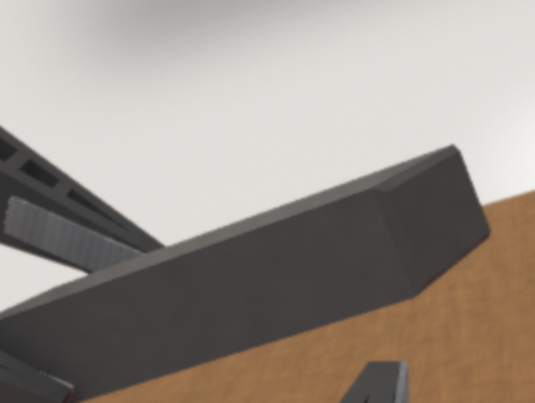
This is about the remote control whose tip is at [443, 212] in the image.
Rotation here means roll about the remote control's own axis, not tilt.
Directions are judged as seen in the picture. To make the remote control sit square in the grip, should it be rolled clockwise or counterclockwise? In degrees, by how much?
15.7 degrees counterclockwise
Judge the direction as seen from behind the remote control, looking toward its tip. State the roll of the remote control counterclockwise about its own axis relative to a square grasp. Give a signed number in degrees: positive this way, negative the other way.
+15.7
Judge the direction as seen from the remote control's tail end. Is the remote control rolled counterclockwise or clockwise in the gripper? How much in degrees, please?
15.7 degrees counterclockwise
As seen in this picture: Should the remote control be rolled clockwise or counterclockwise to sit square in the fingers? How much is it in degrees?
15.7 degrees counterclockwise
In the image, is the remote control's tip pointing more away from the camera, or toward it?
toward
